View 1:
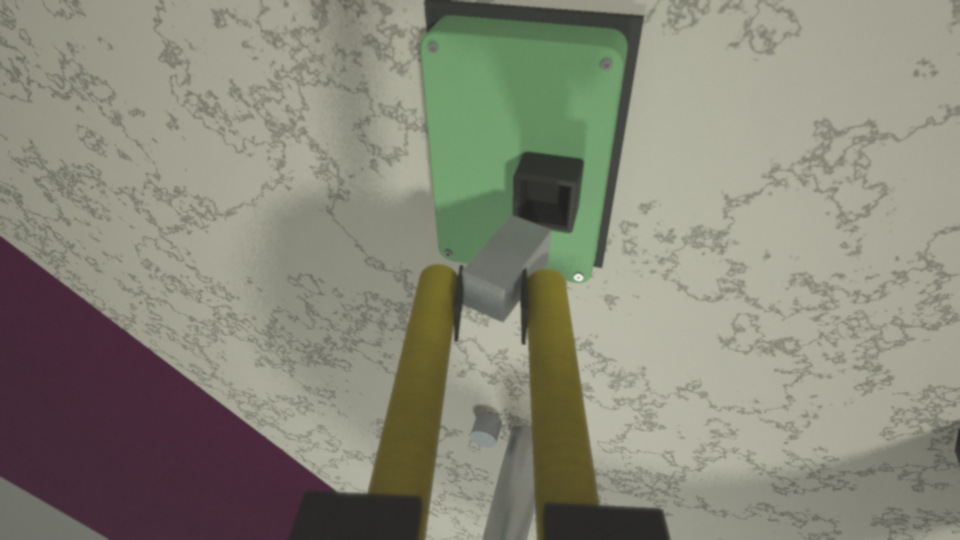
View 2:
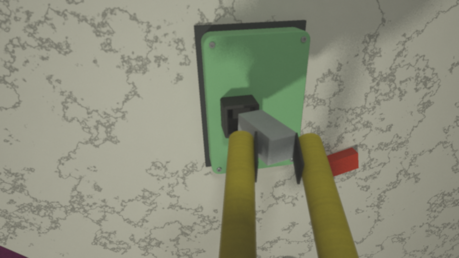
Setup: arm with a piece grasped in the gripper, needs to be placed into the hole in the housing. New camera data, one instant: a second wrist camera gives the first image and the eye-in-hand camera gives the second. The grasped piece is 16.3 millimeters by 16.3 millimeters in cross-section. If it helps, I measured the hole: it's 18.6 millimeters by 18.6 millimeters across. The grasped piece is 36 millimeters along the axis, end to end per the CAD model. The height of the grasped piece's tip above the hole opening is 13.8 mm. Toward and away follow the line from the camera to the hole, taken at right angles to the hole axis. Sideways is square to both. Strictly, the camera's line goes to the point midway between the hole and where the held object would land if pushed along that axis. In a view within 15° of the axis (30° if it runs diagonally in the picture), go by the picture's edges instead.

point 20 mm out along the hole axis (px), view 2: (249, 135)
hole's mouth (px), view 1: (543, 204)
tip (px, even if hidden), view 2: (248, 123)
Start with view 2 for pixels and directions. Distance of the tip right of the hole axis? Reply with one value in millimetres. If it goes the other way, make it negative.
3.6
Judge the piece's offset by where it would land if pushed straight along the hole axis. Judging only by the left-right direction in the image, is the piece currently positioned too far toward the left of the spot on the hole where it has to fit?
No
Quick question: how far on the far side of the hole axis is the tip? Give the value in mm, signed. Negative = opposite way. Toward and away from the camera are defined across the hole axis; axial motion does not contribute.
-4.4
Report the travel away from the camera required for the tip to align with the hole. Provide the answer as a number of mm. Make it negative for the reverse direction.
4.4
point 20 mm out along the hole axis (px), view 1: (532, 236)
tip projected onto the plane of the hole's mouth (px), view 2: (244, 113)
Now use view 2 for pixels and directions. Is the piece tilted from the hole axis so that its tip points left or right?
left
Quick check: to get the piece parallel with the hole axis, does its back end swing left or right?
left
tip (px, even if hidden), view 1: (531, 237)
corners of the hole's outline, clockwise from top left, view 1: (520, 181), (569, 188), (565, 227), (519, 220)
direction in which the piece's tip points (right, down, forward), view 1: [0.51, -0.60, 0.62]
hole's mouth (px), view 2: (242, 121)
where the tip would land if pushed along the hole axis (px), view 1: (538, 215)
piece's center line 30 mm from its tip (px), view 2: (275, 144)
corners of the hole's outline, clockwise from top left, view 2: (228, 110), (255, 107), (255, 131), (228, 134)
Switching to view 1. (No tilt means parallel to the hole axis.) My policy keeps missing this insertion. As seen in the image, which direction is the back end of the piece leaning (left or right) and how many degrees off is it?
Left, 14.5 degrees
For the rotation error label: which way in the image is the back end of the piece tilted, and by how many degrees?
Left, 14.5°
